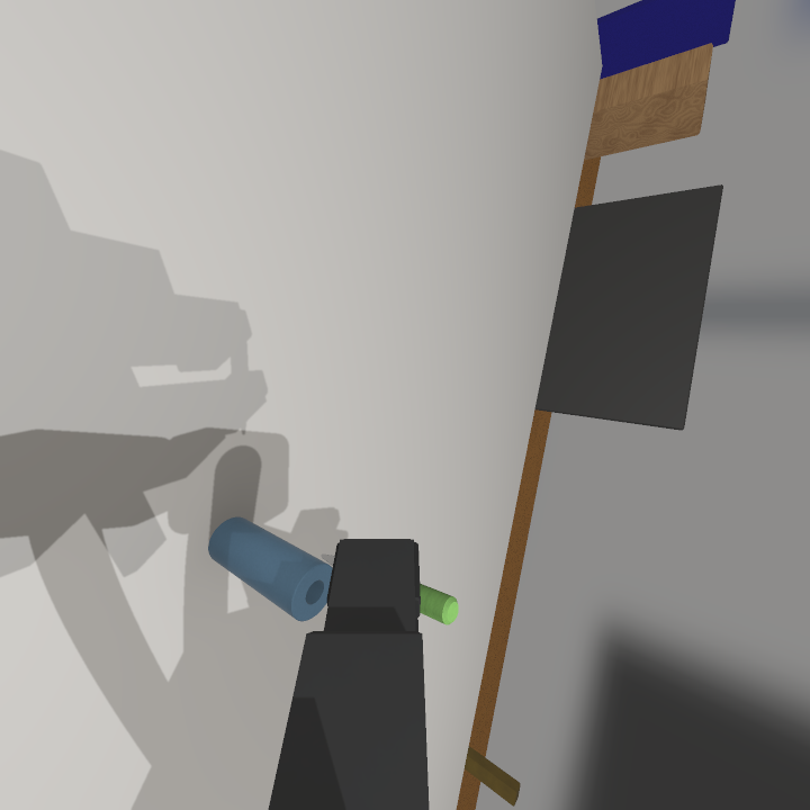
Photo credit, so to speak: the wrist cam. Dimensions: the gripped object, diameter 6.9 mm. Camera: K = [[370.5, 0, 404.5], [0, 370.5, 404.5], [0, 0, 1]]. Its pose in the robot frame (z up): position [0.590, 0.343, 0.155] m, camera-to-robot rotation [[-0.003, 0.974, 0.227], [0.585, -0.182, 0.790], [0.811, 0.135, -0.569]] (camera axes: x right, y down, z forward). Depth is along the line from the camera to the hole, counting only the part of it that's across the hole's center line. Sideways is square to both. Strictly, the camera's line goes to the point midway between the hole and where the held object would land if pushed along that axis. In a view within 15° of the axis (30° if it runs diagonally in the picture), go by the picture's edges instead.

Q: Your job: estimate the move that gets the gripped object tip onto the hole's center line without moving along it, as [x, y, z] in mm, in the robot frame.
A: [14.1, -3.4, 0.0]

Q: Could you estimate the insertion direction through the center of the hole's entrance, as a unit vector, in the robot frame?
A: [0.00, 0.00, -1.00]

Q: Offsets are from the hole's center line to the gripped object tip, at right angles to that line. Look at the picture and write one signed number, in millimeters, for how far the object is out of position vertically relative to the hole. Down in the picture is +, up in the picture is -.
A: -12 mm

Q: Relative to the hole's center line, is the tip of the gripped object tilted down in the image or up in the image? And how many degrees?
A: down, 2°

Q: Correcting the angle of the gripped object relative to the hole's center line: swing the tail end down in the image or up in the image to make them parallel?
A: down

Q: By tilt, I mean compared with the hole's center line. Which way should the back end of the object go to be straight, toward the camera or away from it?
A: Away from the camera, by 12°.
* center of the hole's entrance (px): (315, 592)
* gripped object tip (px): (322, 555)
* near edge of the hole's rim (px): (308, 588)
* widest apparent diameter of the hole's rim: 27 px
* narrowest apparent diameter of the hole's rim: 14 px
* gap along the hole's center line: 1 mm
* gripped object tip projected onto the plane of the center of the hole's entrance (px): (320, 554)
